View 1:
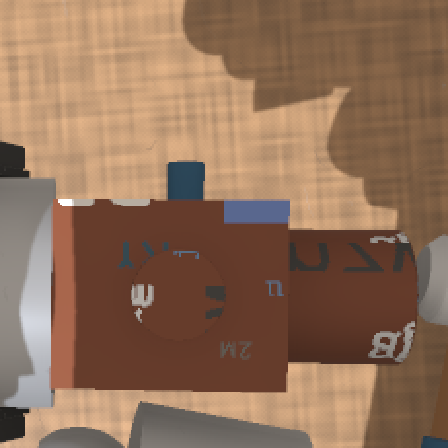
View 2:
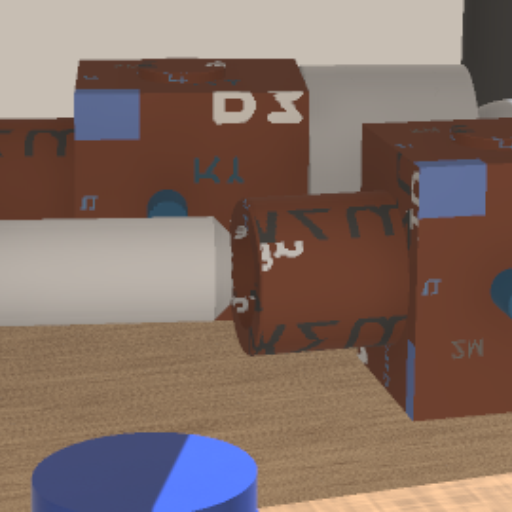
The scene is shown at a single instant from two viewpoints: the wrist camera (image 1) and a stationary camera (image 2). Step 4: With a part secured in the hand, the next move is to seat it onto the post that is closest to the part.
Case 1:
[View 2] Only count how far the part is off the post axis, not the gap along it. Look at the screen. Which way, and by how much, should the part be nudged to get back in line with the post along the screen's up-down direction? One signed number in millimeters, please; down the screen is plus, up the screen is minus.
-1.1 mm

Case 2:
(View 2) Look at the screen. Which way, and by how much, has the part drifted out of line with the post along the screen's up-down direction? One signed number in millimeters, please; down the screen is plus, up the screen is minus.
+1.1 mm

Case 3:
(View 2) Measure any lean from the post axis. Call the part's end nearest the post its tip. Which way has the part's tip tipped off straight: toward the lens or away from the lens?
Toward the lens, by 9°.

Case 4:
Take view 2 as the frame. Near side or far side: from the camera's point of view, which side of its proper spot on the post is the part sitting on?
Far side

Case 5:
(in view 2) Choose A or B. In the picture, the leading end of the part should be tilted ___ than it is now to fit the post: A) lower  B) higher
B
